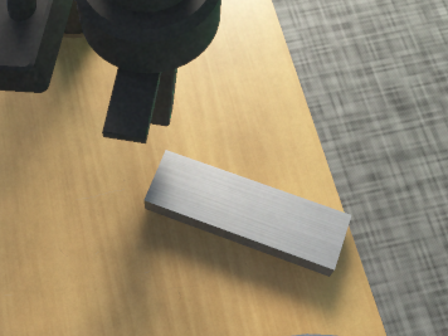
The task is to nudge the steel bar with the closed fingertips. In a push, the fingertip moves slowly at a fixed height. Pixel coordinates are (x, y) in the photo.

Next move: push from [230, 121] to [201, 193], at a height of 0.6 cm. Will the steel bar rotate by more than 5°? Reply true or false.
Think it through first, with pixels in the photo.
In the photo, it goes mostly down.
The center of mass is at [245, 211].
The push's line passes left of the center of mass.
Pushing down, left of the center of mass, turns it counterclockwise.
Answer: true
